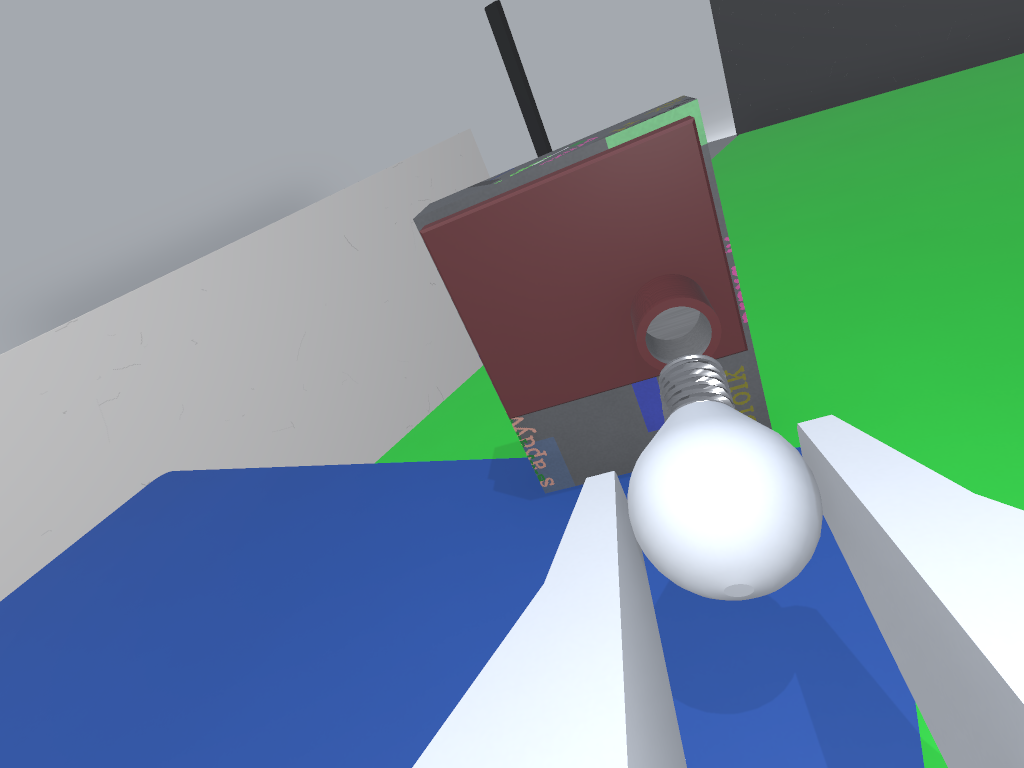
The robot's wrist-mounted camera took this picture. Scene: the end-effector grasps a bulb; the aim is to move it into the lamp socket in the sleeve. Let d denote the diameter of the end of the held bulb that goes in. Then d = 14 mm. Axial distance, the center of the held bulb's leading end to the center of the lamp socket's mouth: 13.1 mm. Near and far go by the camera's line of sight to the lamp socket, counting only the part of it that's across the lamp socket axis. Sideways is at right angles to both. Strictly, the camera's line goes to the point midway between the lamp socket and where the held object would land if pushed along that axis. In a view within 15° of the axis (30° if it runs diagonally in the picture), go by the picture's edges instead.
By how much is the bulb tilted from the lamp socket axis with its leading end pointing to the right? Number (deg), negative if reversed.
5

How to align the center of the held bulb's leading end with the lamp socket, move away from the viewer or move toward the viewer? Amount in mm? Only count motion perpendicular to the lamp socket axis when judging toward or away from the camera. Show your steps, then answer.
Leading end at (690, 376), lamp socket at (678, 336)
Gap along the axis ≈ 13.1 mm
Pushed straight in, it lands at (680, 349)
Its miss has a component of 12.9 px away from the viewer
Scale that way ≈ 3.77 px/mm
Offset = 12.9 / 3.77 = 3.4 mm
=> toward, 3.4 mm

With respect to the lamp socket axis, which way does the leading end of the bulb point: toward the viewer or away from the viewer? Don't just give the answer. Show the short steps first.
Leading end at (690, 376)
30 mm back along its center line: (716, 493)
If it were straight, that would be at (722, 462)
The difference has a component of 32.7 px away from the viewer
At about 4.52 px/mm, that's 32.7 / 4.52 = 7.2 mm
Its tail end leans asin(7.2 / 30) = 14° that way, so its leading end points toward the viewer
=> toward

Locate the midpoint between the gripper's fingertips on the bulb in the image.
(709, 475)

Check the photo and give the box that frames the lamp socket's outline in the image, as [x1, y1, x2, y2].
[645, 306, 711, 364]

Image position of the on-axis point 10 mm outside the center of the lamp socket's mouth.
(685, 355)

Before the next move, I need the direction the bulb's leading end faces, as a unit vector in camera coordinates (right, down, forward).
[0.08, -0.70, 0.71]

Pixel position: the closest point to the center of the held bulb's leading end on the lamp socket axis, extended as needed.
(688, 362)
